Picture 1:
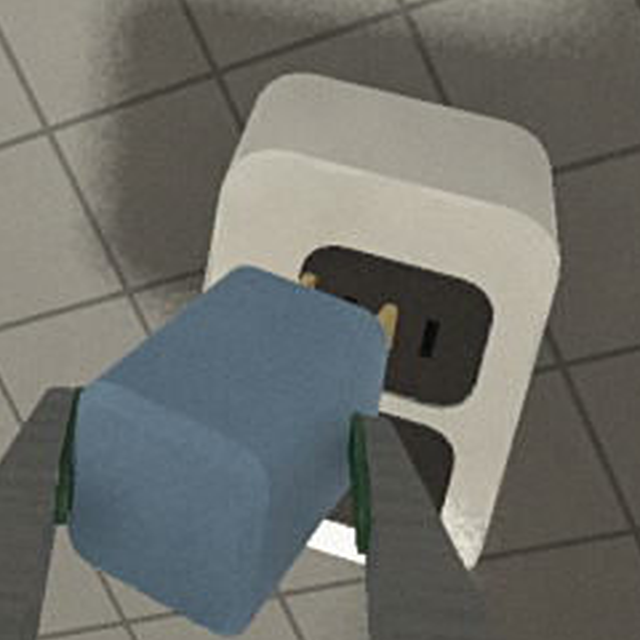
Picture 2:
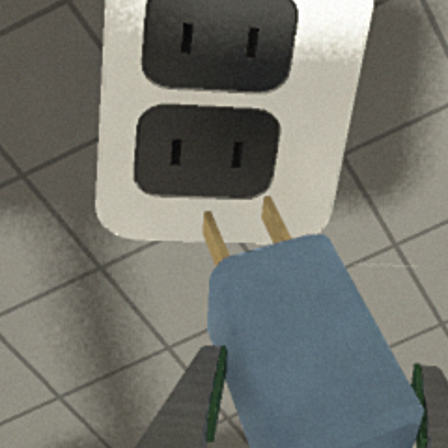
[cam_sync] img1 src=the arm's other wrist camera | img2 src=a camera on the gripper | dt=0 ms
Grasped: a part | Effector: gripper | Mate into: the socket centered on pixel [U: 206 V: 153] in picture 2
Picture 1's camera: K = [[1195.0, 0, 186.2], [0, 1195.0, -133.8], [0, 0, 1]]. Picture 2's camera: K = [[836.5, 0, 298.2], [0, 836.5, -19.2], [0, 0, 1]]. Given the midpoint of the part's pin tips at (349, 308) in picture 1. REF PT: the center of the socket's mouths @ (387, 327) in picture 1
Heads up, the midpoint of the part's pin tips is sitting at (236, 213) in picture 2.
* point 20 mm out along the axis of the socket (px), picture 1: (376, 417)
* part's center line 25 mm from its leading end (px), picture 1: (274, 387)
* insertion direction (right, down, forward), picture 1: [0.24, -0.26, 0.94]
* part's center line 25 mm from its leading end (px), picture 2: (282, 315)
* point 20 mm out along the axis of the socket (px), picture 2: (208, 219)
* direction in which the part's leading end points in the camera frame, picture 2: [-0.39, -0.53, 0.76]
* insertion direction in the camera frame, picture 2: [-0.12, -0.43, 0.89]
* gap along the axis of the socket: 8.9 mm
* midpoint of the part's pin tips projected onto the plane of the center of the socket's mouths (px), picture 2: (233, 184)
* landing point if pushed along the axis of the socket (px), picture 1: (355, 273)
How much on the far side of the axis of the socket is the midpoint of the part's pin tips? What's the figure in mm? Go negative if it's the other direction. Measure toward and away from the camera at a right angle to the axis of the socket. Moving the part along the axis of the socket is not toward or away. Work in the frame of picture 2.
8.6
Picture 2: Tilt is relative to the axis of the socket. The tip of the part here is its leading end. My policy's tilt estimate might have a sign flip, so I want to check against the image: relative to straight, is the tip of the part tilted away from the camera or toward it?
The tip is tilted toward the camera.
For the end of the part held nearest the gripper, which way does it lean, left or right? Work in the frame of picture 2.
right
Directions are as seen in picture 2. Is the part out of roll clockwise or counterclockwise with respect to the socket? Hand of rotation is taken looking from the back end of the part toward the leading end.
counterclockwise
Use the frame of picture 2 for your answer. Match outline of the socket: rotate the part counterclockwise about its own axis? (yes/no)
no
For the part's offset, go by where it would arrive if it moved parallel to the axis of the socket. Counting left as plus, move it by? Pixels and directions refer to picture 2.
5.3 mm
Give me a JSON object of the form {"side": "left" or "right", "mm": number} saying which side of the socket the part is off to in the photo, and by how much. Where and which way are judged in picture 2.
{"side": "right", "mm": 5.3}
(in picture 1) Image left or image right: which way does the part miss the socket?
Image left
